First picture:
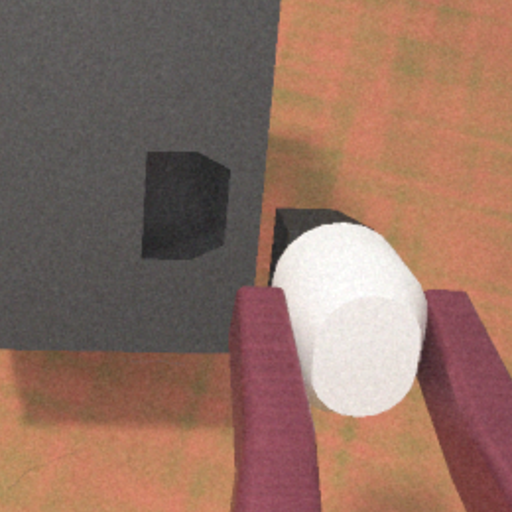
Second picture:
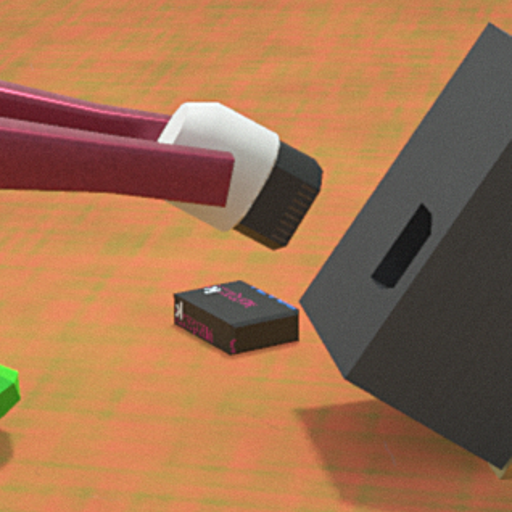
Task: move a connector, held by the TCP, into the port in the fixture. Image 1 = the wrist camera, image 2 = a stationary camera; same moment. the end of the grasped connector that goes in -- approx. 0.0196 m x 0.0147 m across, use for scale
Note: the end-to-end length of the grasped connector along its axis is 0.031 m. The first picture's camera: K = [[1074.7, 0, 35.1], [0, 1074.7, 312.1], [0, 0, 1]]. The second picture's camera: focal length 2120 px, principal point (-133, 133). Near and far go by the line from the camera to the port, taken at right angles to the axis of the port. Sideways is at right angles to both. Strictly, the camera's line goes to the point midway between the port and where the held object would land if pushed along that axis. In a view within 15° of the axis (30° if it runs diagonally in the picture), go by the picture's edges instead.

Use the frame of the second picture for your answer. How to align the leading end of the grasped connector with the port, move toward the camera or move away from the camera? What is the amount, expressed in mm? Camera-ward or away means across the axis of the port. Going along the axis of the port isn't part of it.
away, 16 mm
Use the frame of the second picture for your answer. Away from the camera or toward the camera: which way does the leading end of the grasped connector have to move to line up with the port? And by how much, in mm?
away, 16 mm
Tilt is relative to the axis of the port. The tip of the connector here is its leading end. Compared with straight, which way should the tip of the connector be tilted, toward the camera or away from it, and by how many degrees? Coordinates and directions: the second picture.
Away from the camera, 2°
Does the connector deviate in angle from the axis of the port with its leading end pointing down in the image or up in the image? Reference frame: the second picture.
up
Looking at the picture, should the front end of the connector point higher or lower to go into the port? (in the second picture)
lower
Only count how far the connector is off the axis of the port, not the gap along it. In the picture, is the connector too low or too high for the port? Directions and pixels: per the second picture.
It's too low in the picture.
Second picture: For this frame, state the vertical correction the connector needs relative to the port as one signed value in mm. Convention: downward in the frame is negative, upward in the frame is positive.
+4 mm
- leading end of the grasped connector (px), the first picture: (317, 270)
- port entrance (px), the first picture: (185, 206)
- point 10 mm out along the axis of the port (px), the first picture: (192, 222)
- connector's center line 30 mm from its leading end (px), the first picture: (364, 354)
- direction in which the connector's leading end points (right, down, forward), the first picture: [0.05, -0.39, 0.92]
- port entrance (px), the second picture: (404, 250)
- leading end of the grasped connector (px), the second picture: (297, 209)
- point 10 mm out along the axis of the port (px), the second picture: (365, 227)
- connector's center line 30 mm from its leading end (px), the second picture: (170, 141)
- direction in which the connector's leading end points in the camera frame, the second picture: [0.88, 0.46, 0.09]
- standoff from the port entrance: 30 mm
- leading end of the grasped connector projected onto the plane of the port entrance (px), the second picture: (419, 280)
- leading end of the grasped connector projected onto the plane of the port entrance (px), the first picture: (278, 216)
